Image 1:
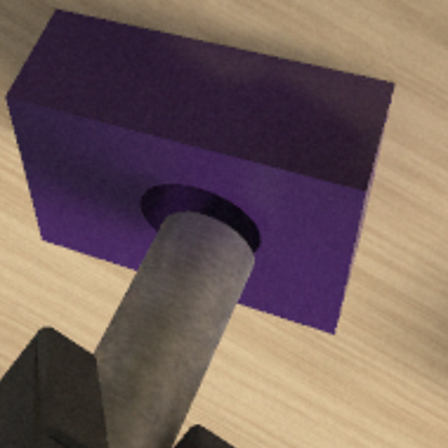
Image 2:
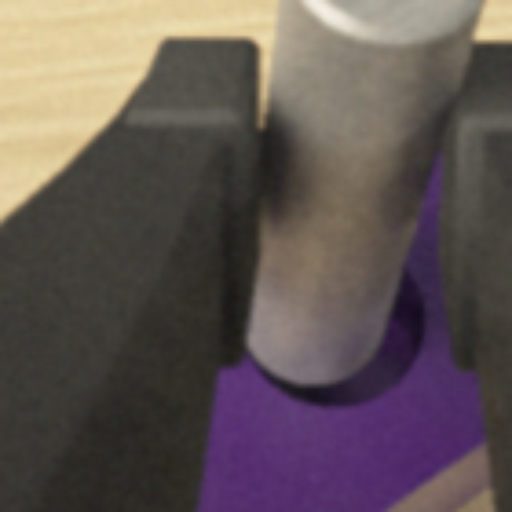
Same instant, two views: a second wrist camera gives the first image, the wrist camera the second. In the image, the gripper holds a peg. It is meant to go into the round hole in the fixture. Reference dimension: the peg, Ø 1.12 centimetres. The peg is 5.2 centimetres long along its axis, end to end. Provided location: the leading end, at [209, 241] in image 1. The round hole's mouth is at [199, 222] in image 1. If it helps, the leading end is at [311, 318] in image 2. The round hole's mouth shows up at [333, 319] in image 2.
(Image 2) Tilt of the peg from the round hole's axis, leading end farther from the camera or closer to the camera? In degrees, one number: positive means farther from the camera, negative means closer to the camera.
0
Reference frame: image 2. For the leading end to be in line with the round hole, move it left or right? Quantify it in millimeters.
right, 1.7 mm
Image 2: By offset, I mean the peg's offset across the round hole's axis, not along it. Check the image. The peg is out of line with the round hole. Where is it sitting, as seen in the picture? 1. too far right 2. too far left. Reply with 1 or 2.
2
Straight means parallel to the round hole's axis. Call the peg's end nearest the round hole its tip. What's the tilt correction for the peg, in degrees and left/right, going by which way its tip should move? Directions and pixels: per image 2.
5° right
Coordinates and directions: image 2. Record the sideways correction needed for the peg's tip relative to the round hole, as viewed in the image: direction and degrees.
Right, 5°
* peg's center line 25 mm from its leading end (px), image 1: [115, 431]
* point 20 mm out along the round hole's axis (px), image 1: [140, 376]
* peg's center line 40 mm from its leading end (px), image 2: [367, 59]
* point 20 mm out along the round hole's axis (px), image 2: [333, 209]
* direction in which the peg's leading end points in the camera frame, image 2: [-0.09, 0.50, 0.86]
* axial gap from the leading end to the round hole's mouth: 1.7 mm
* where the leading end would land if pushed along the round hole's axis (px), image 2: [312, 326]
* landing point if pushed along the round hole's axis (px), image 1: [213, 229]
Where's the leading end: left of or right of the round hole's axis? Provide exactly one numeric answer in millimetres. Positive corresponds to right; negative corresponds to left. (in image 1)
1.8
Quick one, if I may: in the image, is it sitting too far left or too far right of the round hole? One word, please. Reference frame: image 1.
right
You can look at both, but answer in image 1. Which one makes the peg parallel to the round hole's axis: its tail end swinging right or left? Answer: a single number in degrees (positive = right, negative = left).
5
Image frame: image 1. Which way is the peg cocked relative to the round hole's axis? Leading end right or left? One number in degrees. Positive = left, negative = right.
-5
